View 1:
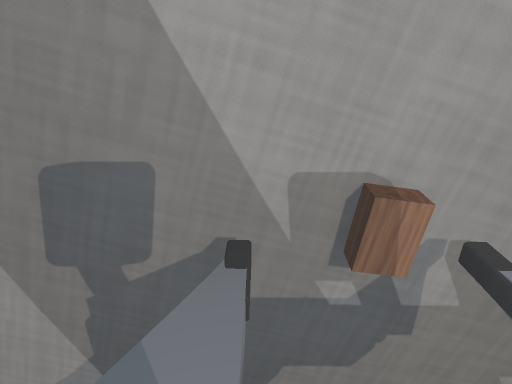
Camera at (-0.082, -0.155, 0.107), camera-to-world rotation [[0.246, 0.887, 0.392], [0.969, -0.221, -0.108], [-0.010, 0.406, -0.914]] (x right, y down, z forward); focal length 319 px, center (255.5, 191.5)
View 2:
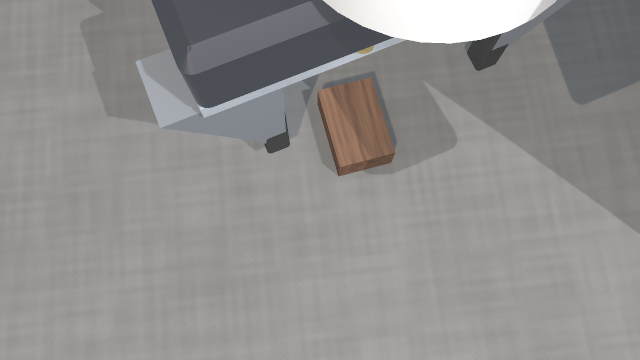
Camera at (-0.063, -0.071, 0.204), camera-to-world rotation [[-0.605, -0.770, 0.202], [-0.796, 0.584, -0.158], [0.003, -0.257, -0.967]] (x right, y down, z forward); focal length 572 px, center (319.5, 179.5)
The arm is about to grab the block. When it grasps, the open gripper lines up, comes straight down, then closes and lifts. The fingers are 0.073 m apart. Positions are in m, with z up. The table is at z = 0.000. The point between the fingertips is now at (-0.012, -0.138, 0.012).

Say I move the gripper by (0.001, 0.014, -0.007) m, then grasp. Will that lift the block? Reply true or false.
true
